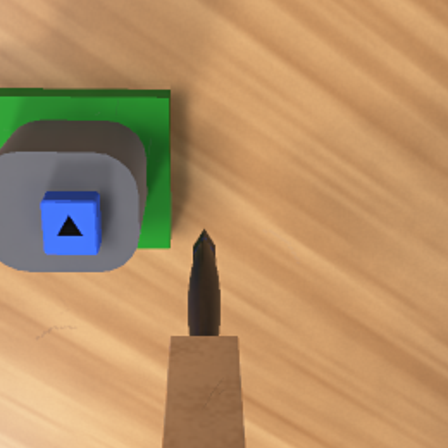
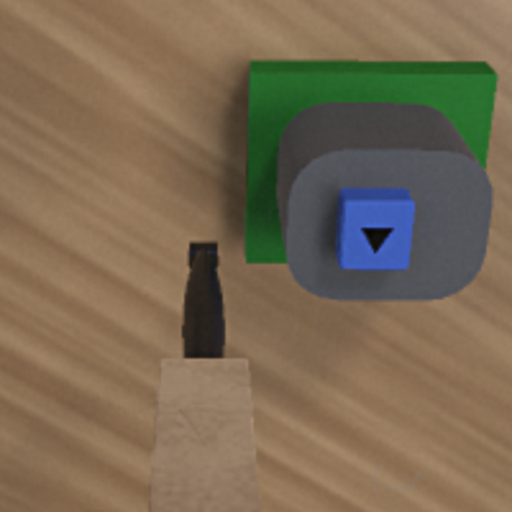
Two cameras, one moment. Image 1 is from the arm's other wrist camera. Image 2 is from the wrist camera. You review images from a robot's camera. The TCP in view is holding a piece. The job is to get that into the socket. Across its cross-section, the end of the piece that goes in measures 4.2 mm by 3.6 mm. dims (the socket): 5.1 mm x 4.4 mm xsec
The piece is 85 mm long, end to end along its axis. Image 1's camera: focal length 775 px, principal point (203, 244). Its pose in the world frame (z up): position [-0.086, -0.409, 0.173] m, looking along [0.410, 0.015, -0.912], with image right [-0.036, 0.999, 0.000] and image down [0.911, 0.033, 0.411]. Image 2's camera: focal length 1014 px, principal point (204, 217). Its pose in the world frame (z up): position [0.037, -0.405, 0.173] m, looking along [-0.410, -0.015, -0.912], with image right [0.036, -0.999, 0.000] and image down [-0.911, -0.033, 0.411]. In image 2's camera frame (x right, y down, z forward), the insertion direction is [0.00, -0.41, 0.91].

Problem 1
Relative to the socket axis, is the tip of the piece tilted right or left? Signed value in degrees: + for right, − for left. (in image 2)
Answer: -1

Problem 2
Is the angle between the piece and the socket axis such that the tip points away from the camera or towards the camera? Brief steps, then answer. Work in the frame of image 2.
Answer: Tip at (203, 249)
50 mm back along its center line: (204, 452)
If it were straight, that would be at (202, 468)
The difference has a component of 15.7 px towards the camera
At about 8.21 px/mm, that's 15.7 / 8.21 = 1.9 mm
Its back end leans asin(1.9 / 50) = 2° that way, so its tip points away from the camera
Answer: Away

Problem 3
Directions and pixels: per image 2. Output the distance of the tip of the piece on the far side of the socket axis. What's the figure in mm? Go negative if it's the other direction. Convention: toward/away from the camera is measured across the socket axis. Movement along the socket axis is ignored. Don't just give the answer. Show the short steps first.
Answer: Image 2: tip at (203, 249), socket at (376, 236)
Image 1: tip at (204, 239), socket at (69, 228)
Let g be the gap along the axis, d the offset away from image 2's camera, and s the offset to the right in image 2
s ≈ -25.4 mm
In image 2 it looks -6.5 mm out along the axis: 0.45 g + 0.88 d + 0.16 s = -6.5
In image 1 it looks -7.3 mm out along the axis: 0.42 g - 0.74 d + 0.52 s = -7.3
Solving: g = 4.8 mm, d = -5.2 mm
Answer: -5.2
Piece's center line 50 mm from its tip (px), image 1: (203, 409)
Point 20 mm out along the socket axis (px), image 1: (51, 275)
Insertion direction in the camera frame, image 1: [0.00, -0.41, 0.91]
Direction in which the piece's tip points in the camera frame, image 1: [0.00, -0.45, 0.89]
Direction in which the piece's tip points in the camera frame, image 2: [0.00, -0.37, 0.93]
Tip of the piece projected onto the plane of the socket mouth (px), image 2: (203, 235)
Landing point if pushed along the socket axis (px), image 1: (204, 229)

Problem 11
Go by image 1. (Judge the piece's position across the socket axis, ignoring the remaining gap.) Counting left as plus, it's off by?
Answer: -25.4 mm
